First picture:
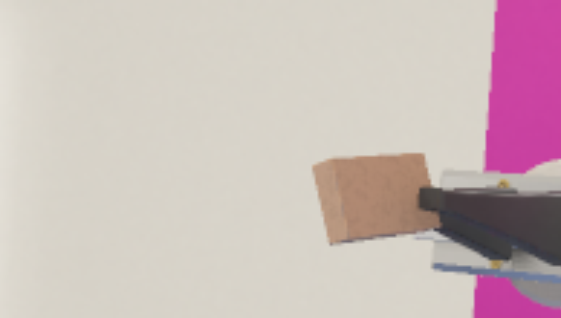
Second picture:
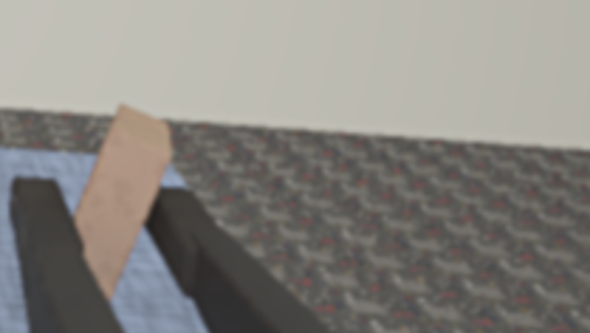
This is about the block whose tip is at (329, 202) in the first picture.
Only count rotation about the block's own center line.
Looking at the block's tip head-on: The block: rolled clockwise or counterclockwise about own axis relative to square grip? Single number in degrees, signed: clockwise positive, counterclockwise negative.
-19
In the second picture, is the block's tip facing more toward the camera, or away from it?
Away
